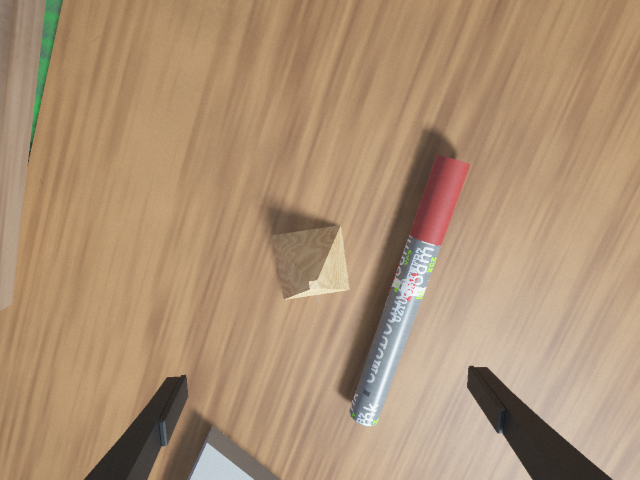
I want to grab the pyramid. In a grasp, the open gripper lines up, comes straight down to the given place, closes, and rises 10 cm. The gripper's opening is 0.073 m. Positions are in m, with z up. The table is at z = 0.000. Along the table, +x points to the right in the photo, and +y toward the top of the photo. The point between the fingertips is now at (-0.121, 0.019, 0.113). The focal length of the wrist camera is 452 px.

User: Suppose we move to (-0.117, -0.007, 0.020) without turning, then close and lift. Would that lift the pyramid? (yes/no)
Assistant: no

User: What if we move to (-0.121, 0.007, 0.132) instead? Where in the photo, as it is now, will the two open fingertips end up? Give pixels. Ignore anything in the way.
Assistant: (170, 477) and (493, 464)

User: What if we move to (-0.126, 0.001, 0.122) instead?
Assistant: (162, 471) and (454, 459)

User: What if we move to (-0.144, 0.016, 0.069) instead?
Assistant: (150, 325) and (357, 319)

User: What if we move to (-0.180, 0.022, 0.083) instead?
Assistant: (19, 328) and (251, 322)

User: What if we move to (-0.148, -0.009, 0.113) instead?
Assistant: (90, 479) and (360, 468)

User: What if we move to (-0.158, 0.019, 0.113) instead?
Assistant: (39, 388) and (326, 379)
